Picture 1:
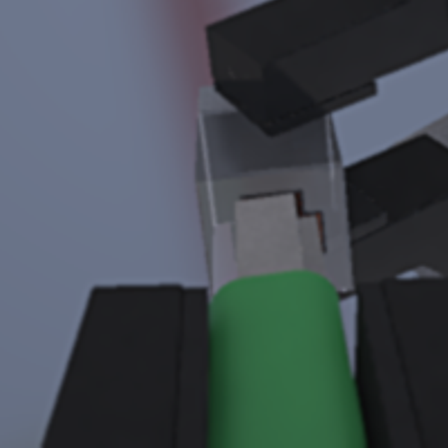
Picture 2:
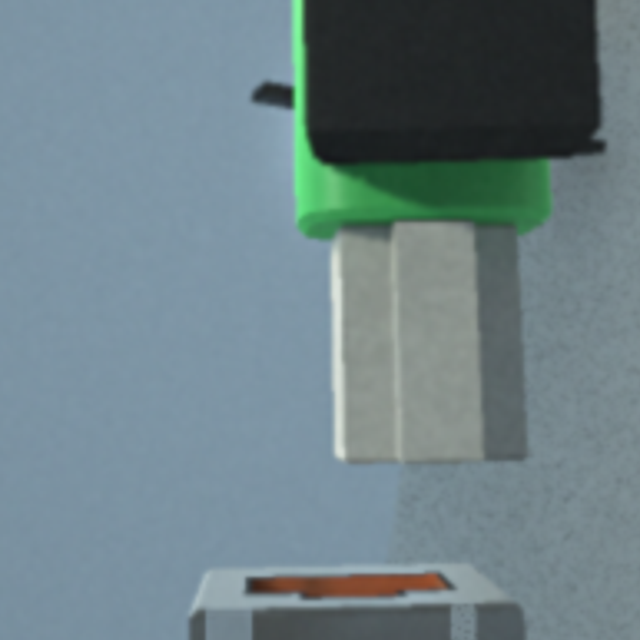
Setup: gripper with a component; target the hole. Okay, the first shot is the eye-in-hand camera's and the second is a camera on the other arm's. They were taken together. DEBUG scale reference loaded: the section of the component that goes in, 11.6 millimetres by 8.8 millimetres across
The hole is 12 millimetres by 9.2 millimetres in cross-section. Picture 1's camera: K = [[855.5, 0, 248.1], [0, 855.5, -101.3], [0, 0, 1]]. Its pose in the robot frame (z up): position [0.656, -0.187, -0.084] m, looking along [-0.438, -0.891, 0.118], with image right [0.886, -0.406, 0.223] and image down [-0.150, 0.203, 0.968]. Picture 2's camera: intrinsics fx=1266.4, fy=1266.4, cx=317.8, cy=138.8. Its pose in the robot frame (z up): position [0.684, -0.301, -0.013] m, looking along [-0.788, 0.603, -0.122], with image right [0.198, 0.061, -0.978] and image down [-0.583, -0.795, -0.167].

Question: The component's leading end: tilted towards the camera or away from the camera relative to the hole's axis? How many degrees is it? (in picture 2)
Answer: 0°

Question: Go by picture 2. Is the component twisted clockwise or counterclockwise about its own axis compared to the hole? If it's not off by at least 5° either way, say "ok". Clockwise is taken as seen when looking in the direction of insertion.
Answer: ok

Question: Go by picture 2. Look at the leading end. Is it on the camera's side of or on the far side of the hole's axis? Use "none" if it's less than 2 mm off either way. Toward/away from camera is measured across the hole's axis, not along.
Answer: none

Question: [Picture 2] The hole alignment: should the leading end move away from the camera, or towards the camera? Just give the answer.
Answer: towards

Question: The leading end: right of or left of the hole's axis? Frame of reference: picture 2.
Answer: right

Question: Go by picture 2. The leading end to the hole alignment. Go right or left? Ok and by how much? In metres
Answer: left, 0.0054 m
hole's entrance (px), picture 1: (276, 237)
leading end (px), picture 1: (270, 239)
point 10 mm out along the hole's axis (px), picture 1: (281, 294)
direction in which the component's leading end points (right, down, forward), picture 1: [-0.03, -0.27, 0.96]
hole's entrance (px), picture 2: (347, 583)
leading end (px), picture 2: (428, 459)
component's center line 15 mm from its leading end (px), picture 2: (421, 230)
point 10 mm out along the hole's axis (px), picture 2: (344, 421)
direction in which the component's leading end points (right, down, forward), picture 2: [0.02, 0.98, -0.20]
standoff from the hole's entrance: 0.0075 m
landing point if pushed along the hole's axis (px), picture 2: (432, 580)
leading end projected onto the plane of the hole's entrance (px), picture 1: (267, 200)
